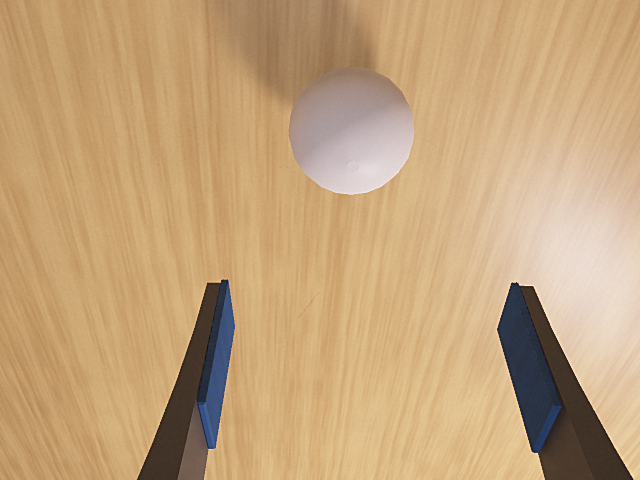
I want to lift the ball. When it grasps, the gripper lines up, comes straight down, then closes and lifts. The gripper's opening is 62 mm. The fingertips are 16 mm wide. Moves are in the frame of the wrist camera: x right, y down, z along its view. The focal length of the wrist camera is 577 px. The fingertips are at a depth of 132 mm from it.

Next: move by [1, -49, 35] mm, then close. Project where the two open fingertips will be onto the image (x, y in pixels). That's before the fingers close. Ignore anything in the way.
[254, 119] and [469, 120]

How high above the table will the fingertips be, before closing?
21 mm

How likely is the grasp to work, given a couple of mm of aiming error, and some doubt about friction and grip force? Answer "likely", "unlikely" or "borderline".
likely
